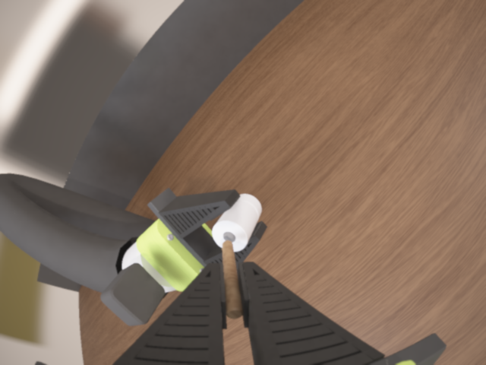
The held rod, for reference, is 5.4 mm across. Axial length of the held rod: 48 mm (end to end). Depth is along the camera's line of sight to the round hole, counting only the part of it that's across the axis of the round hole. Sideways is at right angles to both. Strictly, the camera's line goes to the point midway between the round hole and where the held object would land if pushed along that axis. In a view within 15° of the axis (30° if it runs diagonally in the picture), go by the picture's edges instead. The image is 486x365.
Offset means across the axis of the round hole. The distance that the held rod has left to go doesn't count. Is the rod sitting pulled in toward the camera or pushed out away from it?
Pulled in toward the camera, 1 mm.
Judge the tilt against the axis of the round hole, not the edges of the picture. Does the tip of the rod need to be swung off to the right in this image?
Yes.
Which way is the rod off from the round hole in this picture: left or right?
right
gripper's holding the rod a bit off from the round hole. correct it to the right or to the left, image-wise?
to the left
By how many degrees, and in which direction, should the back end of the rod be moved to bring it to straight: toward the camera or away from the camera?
19°, away from the camera
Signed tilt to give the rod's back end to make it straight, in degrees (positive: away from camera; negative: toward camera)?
+19°
